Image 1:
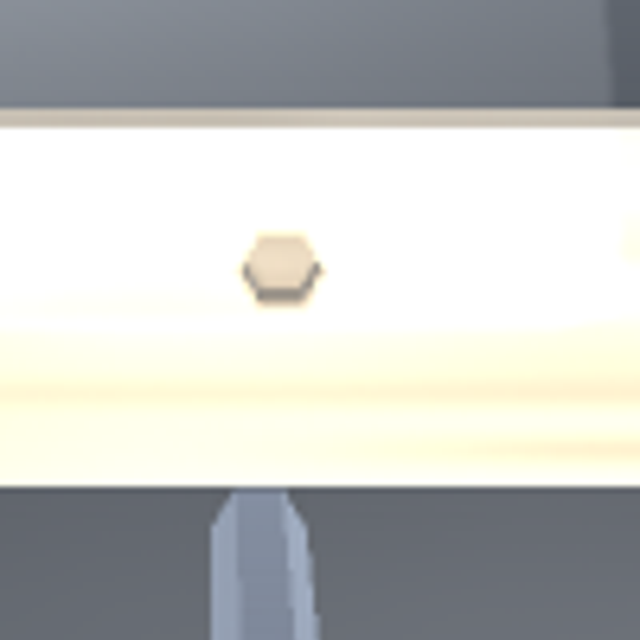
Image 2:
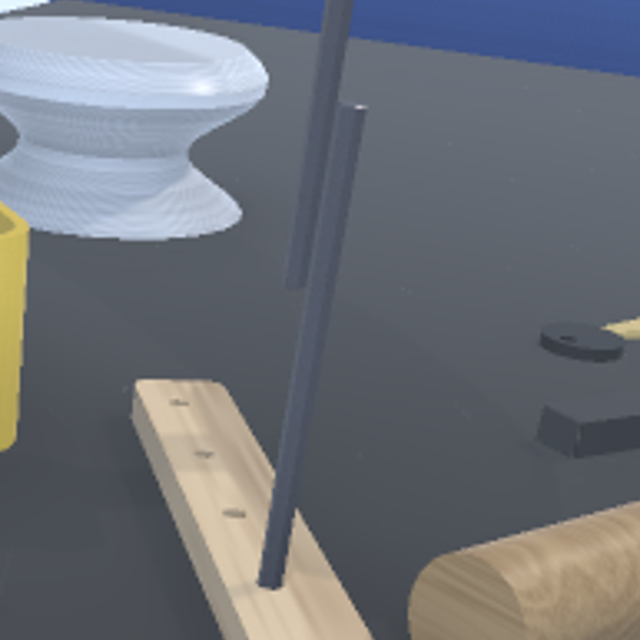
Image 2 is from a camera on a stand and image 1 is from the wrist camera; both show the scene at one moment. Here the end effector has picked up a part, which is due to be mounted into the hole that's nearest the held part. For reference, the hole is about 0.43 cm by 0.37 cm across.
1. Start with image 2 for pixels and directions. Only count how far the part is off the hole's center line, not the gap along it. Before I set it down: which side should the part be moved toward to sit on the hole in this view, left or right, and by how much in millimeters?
Left, 3.9 millimeters
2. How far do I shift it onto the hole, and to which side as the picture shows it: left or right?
3.9 mm to the left
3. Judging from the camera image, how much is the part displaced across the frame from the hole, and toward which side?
3.9 mm toward the right
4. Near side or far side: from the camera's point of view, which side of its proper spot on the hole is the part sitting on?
Near side
